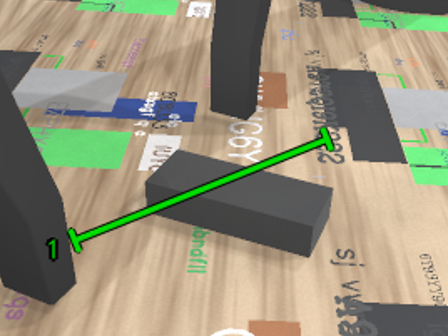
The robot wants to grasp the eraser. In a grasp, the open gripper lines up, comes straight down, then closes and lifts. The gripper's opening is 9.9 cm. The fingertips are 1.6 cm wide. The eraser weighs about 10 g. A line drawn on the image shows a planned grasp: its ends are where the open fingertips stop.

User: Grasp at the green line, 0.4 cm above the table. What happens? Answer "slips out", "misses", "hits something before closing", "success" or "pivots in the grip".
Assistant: success
